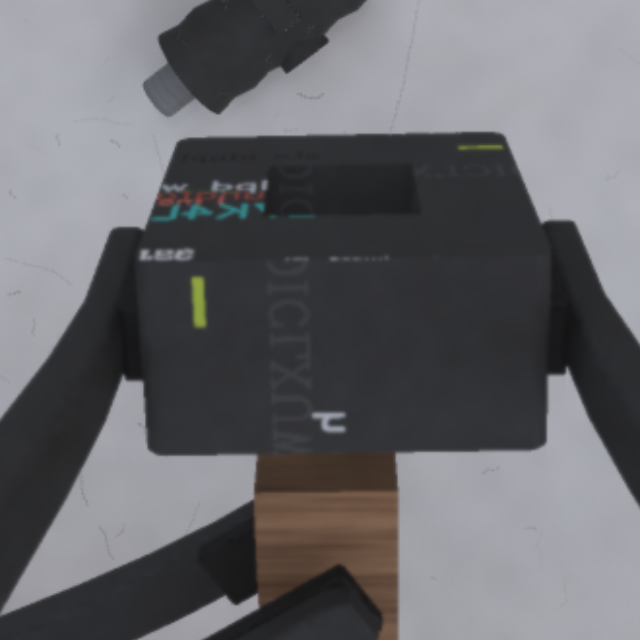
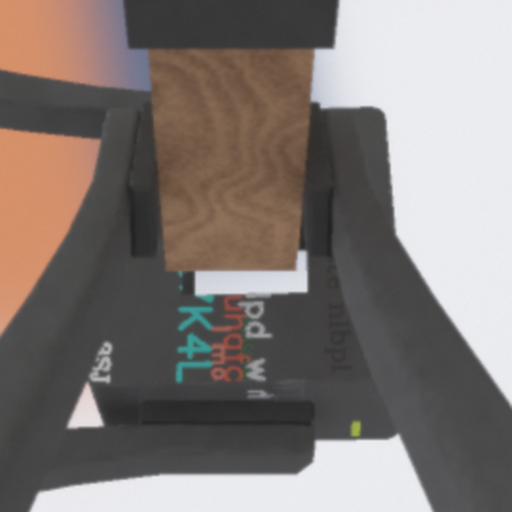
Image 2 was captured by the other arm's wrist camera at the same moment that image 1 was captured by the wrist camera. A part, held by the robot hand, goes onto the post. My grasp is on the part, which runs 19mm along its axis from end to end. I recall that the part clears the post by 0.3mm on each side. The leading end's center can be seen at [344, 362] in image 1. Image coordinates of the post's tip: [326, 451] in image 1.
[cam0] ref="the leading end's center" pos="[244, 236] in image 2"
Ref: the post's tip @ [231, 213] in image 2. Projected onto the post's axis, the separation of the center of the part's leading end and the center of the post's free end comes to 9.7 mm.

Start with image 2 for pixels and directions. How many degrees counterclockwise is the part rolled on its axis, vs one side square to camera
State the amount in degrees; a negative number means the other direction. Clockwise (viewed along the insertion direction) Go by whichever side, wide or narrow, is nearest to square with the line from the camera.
+5
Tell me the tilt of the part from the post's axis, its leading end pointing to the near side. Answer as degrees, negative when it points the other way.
0
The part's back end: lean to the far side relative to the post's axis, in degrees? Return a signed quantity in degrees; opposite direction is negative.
0
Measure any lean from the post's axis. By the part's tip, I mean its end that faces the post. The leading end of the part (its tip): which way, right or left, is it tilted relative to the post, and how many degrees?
Left, 3°
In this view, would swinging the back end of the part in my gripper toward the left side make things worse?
No
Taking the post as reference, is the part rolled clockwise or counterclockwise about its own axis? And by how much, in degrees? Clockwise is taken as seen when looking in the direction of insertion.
0 degrees
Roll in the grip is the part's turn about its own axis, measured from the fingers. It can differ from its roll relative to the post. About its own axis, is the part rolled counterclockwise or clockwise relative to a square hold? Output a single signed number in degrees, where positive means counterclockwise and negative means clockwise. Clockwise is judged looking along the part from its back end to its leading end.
0
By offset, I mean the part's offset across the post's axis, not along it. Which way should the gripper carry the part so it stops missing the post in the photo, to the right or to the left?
It should carry it to the left.
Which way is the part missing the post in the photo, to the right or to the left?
It's missing it to the right.
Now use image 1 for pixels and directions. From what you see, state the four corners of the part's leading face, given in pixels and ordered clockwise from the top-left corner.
[186, 292], [500, 287], [549, 452], [144, 458]
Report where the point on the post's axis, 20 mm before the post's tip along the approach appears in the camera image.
[322, 281]
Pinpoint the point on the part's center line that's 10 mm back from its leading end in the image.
[343, 273]
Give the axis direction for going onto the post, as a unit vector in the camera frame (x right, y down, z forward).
[0.02, 0.95, 0.32]
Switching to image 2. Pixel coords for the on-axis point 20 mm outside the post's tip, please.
[231, 289]
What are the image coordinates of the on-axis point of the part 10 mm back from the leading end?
[248, 272]
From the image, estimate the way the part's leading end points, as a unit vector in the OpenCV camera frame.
[-0.05, -0.63, -0.78]
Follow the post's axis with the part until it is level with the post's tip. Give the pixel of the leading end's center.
[245, 196]
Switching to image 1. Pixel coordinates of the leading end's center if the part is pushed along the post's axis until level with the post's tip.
[346, 442]
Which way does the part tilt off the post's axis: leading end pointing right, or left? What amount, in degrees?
0 degrees
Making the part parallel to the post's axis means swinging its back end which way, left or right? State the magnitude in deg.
0 degrees
